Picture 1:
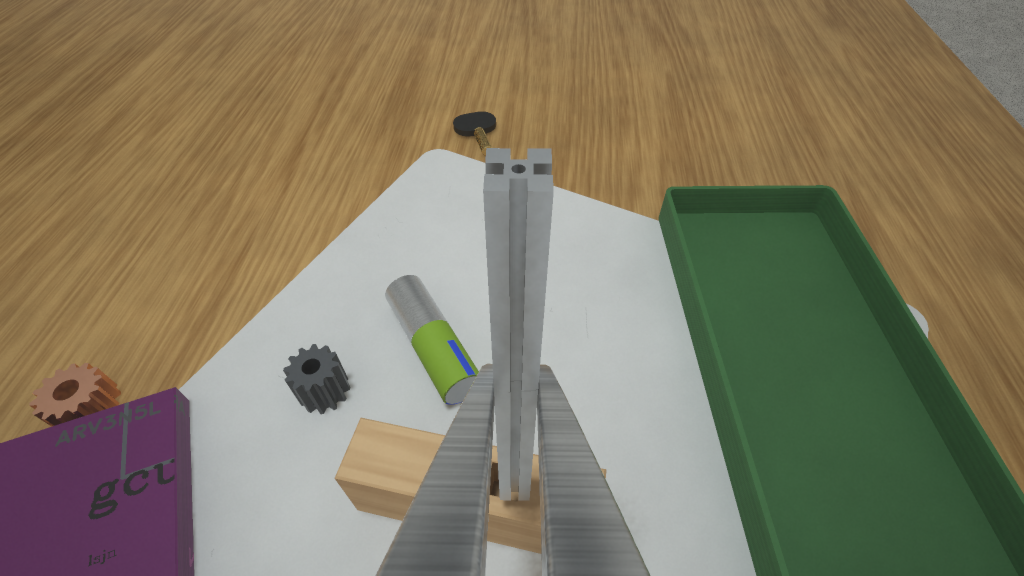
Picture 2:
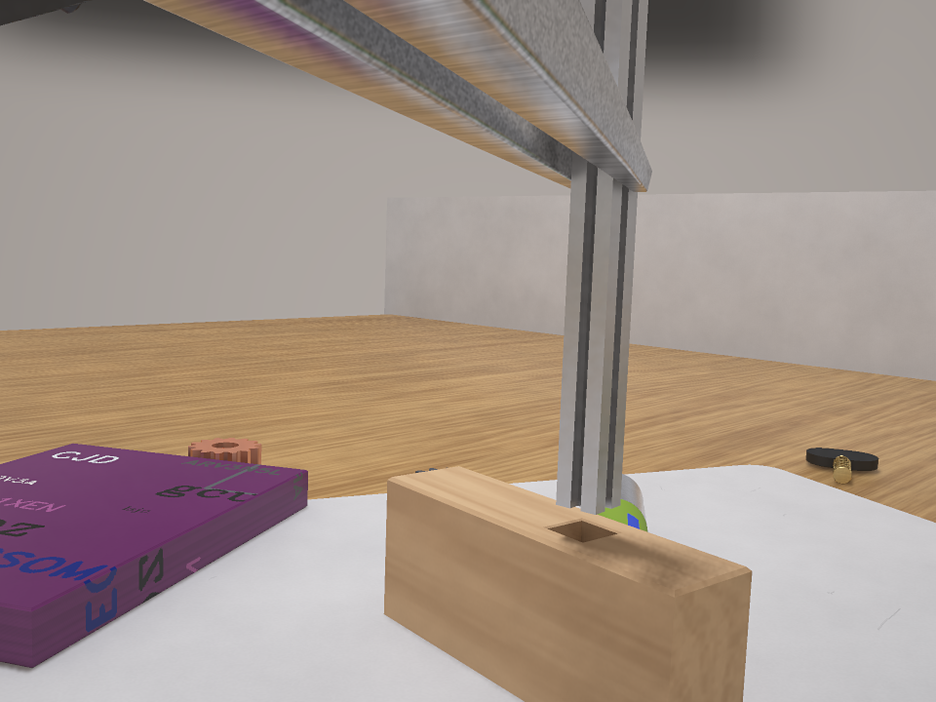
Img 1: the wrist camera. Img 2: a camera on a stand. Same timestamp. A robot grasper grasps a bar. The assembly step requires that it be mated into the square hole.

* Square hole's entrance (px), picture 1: [504, 480]
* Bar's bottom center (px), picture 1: [514, 485]
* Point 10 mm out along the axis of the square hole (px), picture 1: [504, 470]
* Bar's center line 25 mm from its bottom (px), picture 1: [515, 457]
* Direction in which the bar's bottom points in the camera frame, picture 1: [0.00, 0.64, 0.77]
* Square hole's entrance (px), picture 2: [582, 529]
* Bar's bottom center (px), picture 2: [588, 505]
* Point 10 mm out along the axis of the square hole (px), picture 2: [584, 486]
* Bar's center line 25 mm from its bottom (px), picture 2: [594, 390]
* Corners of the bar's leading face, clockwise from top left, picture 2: [555, 504], [581, 495], [620, 505], [595, 515]
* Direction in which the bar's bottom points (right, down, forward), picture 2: [-0.04, 0.99, 0.11]
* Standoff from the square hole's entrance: 7.3 mm
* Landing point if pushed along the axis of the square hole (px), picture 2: [586, 538]
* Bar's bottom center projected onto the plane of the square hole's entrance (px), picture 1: [514, 492]
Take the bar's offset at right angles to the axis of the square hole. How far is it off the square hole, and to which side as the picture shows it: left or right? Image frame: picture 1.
3.6 mm to the right
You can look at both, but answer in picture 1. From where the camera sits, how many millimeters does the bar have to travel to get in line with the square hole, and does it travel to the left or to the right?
3.6 mm, to the left
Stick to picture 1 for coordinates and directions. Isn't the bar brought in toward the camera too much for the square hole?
Yes
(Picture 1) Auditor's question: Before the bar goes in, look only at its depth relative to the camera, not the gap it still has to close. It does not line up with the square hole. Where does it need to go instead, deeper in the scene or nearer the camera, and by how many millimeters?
Deeper in the scene, 4.2 mm
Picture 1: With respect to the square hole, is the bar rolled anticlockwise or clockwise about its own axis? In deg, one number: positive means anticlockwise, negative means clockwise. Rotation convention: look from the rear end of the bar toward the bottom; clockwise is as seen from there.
11
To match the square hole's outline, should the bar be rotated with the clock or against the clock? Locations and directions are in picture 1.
with
